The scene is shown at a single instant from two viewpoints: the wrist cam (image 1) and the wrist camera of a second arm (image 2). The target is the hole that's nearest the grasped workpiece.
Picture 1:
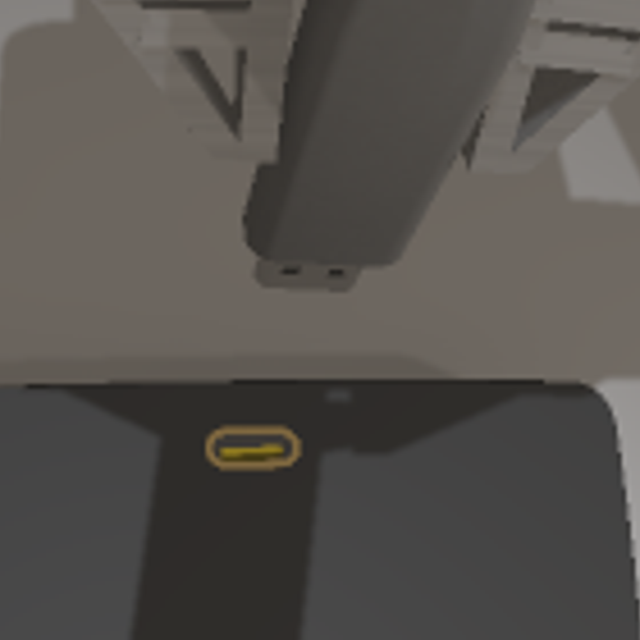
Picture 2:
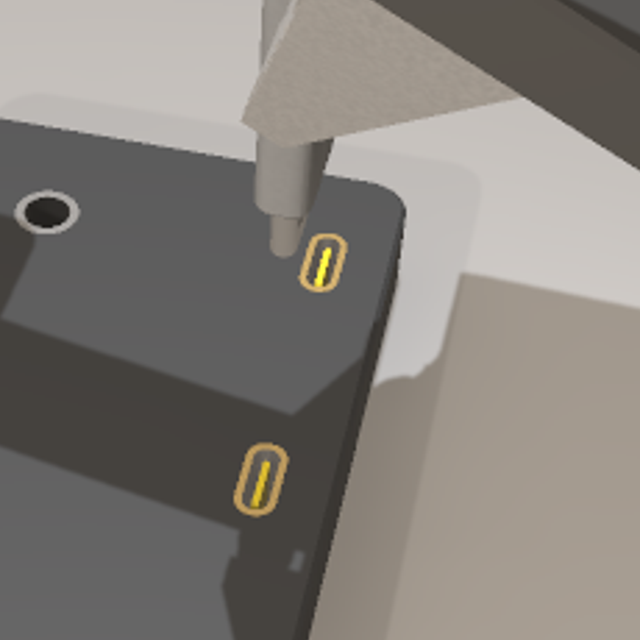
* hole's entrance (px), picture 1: (252, 447)
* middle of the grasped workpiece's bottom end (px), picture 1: (304, 277)
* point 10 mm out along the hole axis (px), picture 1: (262, 415)
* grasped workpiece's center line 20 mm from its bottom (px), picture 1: (363, 139)
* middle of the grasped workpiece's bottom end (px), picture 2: (290, 227)
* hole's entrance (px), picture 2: (261, 479)
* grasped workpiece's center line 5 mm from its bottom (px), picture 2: (293, 189)
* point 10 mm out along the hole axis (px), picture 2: (265, 417)
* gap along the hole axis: 37.8 mm
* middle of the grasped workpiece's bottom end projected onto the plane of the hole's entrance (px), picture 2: (270, 486)
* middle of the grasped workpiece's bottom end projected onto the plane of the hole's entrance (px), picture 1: (259, 437)
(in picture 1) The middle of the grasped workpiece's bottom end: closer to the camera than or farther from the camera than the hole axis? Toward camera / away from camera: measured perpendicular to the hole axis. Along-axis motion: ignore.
farther
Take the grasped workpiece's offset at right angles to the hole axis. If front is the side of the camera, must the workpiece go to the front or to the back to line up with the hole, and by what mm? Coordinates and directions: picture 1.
To the front, 1.4 mm.
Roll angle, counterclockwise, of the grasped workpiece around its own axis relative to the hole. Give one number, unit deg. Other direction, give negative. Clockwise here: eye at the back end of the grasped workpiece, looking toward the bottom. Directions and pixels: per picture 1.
-1
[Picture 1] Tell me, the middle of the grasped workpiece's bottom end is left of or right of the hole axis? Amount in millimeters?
0.3 mm right
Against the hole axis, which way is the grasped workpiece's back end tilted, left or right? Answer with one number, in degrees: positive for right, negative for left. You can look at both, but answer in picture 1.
4
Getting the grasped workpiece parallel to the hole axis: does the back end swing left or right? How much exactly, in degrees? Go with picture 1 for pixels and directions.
4 degrees left
